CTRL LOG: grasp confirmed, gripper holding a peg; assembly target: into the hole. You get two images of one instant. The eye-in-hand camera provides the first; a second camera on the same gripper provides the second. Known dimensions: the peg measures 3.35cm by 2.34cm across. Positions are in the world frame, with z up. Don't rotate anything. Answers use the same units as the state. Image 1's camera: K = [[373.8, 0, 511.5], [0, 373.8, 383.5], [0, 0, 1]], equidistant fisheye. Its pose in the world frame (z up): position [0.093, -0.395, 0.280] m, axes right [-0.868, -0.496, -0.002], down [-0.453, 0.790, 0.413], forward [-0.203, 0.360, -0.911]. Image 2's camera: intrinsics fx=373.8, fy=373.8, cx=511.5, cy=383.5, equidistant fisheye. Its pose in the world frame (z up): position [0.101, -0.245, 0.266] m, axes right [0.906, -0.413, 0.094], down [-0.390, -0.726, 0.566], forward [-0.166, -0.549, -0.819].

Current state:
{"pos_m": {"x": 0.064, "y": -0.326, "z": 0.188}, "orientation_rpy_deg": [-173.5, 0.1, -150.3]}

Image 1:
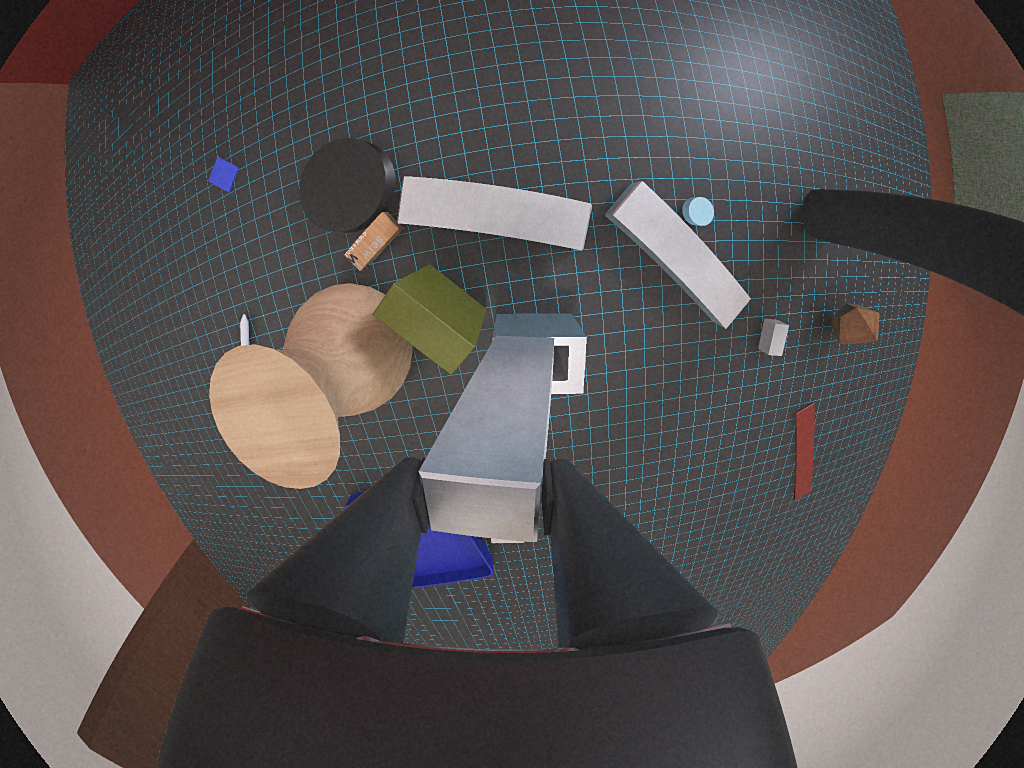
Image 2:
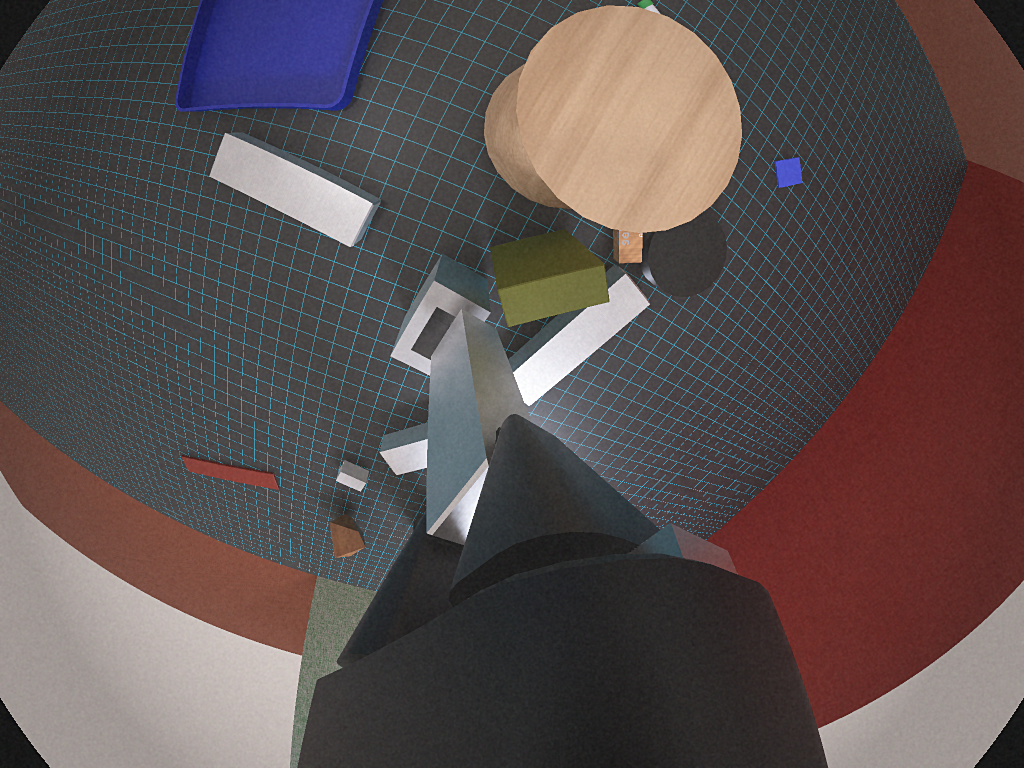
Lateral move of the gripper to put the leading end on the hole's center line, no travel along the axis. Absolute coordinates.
{"x": 0.049, "y": -0.323, "z": 0.188}
